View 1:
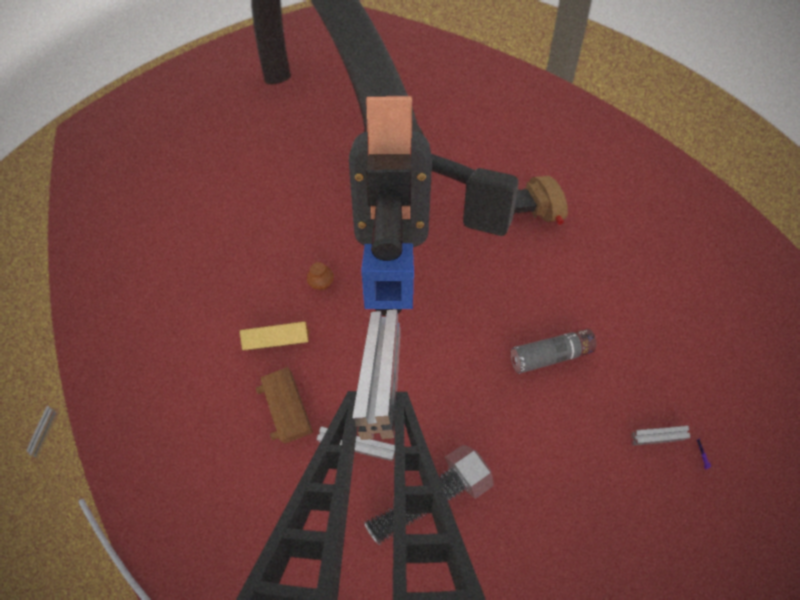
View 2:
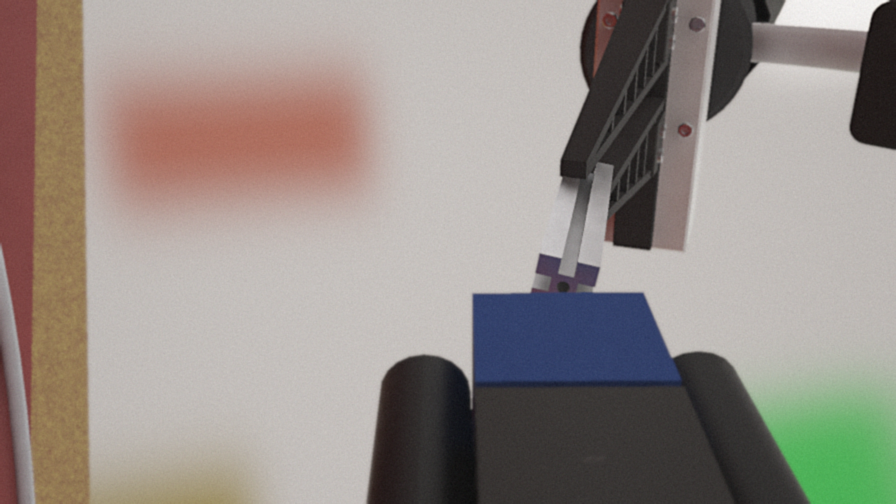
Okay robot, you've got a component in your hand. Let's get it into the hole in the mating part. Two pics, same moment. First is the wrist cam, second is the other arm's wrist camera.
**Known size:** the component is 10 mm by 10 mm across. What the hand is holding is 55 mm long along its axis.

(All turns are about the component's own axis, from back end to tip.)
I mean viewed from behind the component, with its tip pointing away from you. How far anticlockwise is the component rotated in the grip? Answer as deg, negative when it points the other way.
9.5
